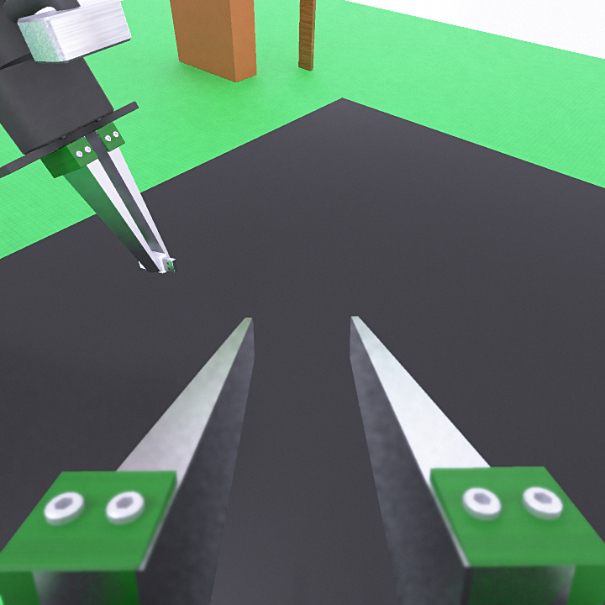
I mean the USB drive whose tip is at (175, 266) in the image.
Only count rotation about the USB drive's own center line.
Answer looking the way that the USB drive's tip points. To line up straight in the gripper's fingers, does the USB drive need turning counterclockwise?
no
